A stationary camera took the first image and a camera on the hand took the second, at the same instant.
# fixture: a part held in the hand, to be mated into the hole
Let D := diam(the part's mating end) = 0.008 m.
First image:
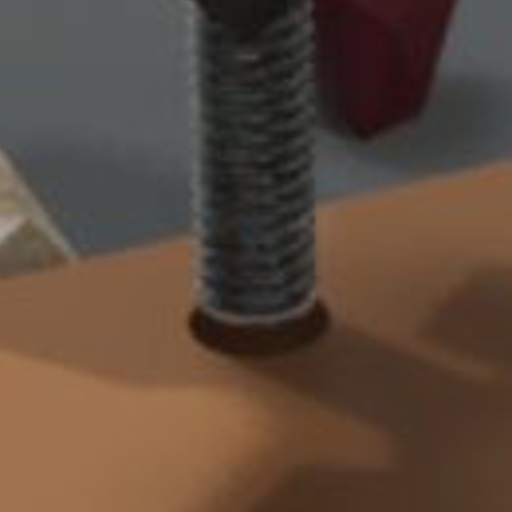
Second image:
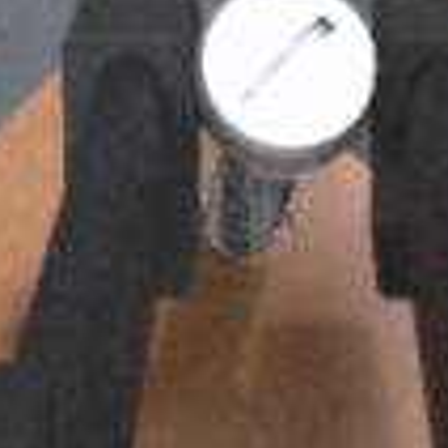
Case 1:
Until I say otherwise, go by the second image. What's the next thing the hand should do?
Swing the part's back end 6° to the left, pivoting on its tip. Shift the part 0.7 mm to the right. Then slide it straight in.
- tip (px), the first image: (255, 301)
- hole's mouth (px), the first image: (259, 320)
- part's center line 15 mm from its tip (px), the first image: (250, 79)
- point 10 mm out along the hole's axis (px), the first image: (248, 179)
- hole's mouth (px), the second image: (248, 223)
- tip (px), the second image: (241, 220)
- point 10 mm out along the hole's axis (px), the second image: (246, 195)
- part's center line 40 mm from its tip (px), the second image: (281, 90)
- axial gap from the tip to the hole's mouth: 1.8 mm
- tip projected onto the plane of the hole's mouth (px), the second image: (241, 225)
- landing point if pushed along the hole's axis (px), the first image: (257, 326)
